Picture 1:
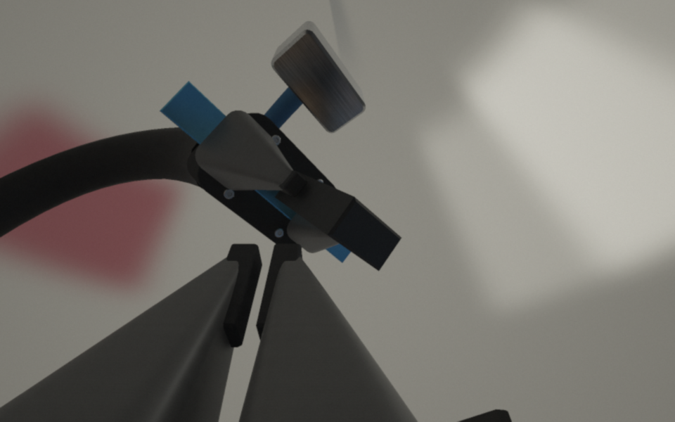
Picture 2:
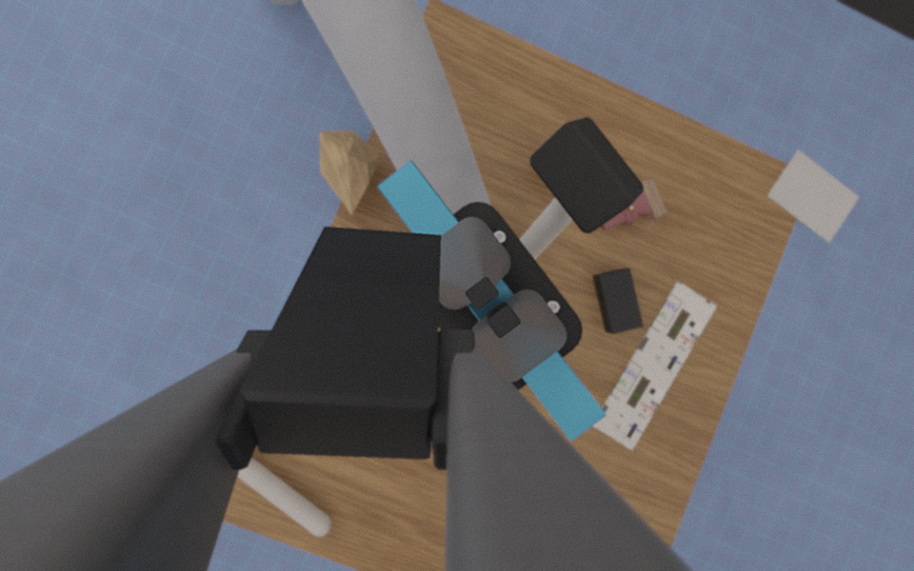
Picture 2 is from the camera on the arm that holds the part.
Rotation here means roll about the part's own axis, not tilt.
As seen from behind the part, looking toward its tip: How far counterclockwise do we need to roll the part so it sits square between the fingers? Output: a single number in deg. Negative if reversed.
+5
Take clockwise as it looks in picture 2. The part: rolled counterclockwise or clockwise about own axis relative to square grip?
Clockwise
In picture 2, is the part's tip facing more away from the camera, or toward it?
Away
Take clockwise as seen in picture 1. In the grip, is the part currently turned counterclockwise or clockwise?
Counterclockwise
